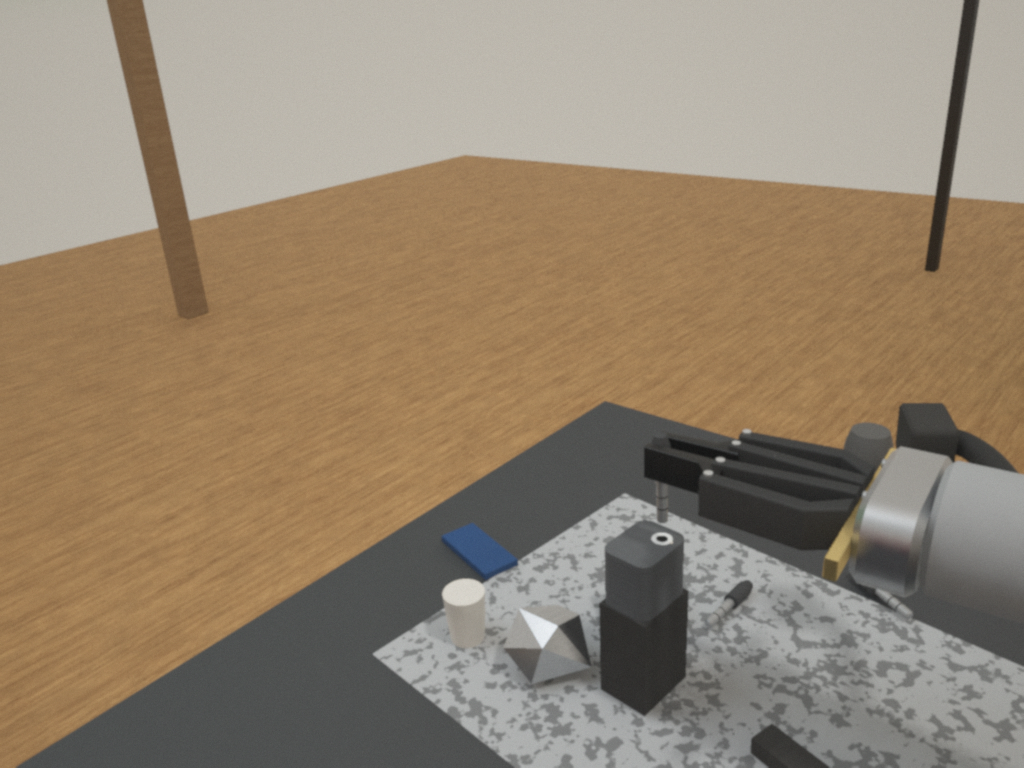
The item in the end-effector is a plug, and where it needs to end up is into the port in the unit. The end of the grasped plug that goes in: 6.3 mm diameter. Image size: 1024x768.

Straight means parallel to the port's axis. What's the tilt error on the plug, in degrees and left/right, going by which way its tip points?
2° right

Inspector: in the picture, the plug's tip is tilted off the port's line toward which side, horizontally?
Right
